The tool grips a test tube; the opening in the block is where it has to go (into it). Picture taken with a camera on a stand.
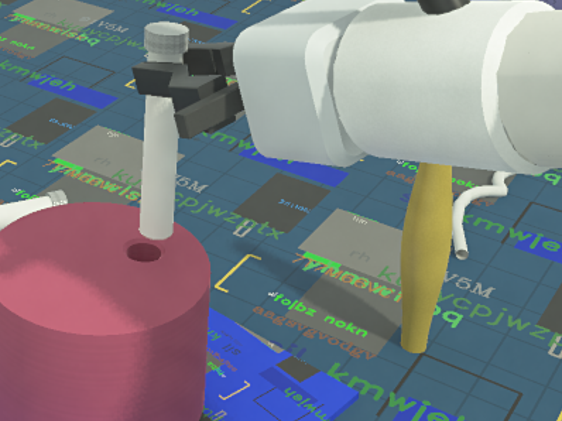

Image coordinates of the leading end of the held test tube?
(155, 233)

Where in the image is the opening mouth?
(143, 249)

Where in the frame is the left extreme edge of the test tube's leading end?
(140, 231)

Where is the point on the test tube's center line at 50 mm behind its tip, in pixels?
(161, 124)

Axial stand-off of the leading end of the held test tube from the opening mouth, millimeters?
9.0 mm

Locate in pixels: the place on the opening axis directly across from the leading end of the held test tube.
(144, 231)

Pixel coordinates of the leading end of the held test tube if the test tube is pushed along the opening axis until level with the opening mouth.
(155, 251)

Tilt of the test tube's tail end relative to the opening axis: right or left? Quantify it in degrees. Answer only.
right, 1 degree

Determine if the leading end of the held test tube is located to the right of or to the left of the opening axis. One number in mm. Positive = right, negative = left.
5.0

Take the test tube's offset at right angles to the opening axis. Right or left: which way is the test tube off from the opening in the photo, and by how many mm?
Right, 5.0 mm

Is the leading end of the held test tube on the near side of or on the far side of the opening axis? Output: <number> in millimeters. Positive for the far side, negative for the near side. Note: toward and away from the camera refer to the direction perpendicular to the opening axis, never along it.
-0.6

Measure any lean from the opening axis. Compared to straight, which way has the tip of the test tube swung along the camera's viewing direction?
Toward the camera

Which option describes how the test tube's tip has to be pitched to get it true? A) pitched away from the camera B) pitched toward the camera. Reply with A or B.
A

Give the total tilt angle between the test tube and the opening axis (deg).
5 degrees
